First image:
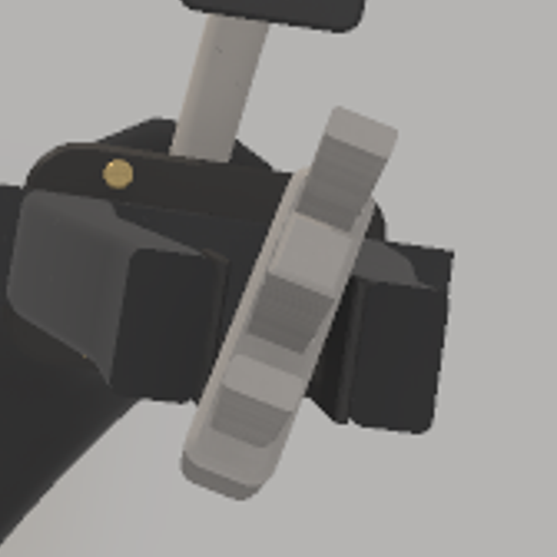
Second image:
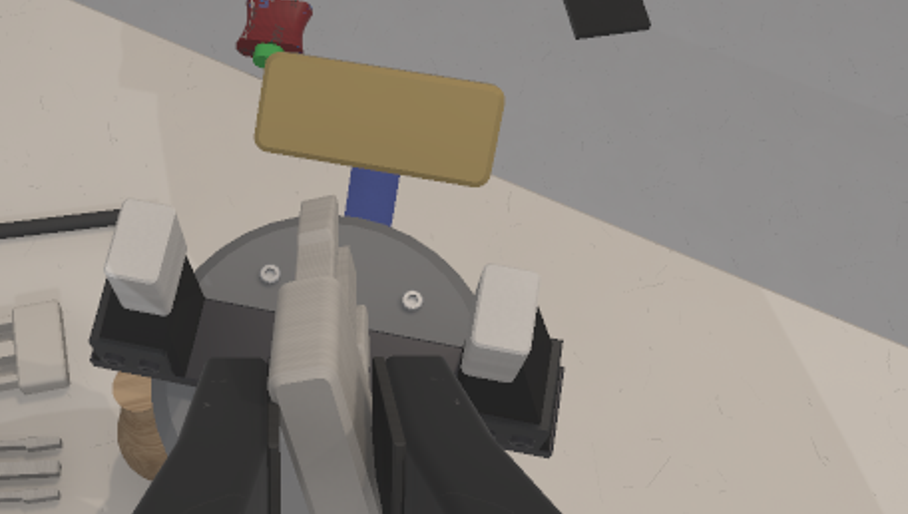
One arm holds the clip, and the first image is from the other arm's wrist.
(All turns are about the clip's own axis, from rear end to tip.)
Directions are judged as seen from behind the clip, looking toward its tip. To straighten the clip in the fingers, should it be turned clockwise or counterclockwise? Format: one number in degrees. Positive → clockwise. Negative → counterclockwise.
14
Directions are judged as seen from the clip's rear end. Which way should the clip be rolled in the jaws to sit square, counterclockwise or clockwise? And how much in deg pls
Clockwise, 14 degrees
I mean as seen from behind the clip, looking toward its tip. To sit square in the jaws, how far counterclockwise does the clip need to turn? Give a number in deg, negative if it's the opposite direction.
-14
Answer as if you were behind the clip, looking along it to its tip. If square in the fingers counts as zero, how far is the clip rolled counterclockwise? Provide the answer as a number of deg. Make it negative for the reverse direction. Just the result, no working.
14
